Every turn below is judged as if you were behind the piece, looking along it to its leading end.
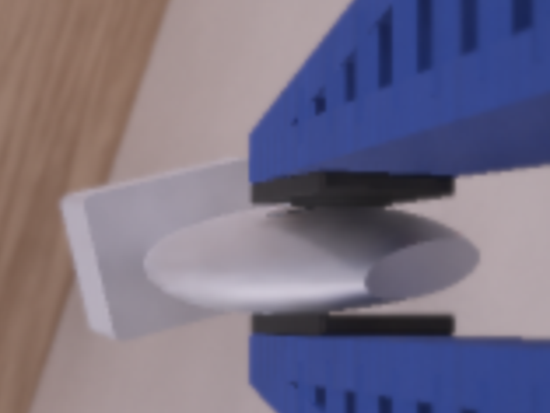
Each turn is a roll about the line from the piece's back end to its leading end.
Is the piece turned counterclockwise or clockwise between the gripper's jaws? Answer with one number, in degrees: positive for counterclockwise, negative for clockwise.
+15
